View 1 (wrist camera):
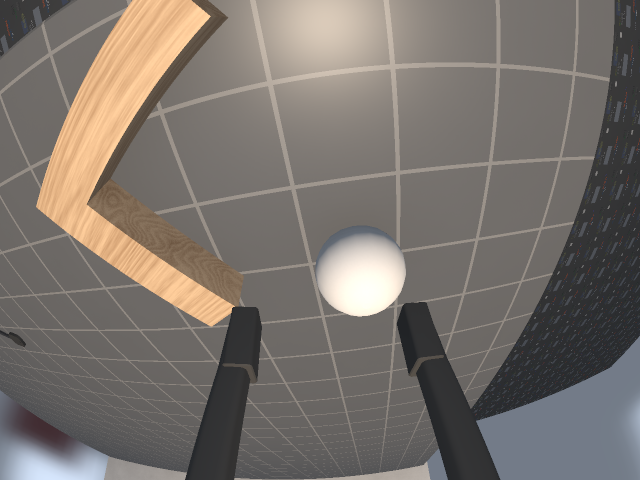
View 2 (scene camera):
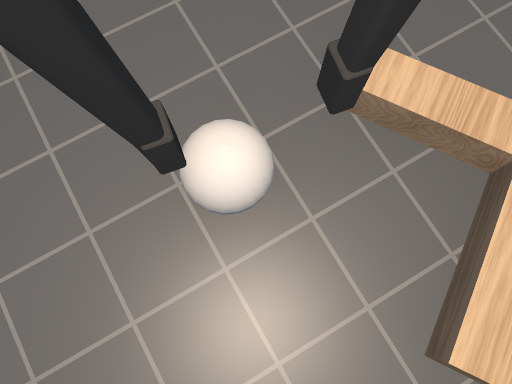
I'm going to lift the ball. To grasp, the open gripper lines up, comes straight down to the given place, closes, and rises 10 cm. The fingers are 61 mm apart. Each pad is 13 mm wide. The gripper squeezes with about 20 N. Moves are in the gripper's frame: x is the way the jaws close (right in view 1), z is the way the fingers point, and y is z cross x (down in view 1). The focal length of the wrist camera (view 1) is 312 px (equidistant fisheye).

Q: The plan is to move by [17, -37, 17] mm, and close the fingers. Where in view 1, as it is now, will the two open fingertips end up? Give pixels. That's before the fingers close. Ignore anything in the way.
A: [298, 224] and [445, 223]

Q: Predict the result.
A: The fingers miss it, and close on air.
